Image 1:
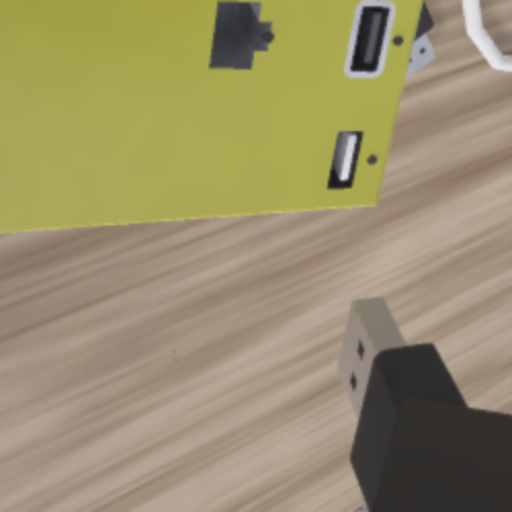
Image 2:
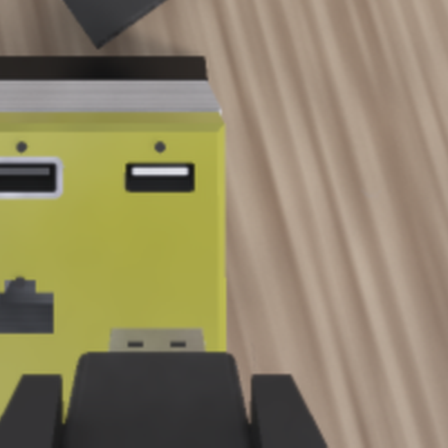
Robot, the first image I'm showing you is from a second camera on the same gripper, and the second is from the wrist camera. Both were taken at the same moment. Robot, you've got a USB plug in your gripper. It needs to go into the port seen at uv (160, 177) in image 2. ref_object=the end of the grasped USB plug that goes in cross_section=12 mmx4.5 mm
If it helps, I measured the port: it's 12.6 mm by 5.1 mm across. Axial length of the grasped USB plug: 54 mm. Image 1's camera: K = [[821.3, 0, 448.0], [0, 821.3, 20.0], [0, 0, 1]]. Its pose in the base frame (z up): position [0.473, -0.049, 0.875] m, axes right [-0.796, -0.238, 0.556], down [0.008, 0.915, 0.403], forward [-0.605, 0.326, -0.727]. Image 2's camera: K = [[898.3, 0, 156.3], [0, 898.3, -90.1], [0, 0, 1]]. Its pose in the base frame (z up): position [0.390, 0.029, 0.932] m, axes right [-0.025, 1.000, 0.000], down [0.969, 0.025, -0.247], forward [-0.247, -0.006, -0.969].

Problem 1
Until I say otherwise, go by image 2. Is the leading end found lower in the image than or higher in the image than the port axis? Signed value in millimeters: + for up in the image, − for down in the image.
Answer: -12

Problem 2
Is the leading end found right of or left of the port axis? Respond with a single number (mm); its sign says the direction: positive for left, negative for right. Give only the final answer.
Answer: 1

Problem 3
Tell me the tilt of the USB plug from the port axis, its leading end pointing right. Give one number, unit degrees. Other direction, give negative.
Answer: 0

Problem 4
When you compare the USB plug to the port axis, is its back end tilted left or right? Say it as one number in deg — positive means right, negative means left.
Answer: 0
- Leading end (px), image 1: [359, 332]
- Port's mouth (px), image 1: [345, 160]
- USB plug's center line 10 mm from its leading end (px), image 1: [384, 388]
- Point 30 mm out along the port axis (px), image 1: [404, 264]
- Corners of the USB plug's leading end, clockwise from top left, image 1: [351, 298], [382, 294], [366, 363], [336, 368]
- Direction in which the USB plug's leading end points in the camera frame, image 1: [-0.41, -0.40, 0.82]
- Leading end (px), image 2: [156, 344]
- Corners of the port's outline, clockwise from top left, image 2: [124, 162], [195, 162], [195, 192], [124, 192]
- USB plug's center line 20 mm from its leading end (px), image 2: [156, 419]
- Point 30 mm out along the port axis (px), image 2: [160, 221]
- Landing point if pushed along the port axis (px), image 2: [156, 247]
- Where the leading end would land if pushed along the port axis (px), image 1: [281, 160]
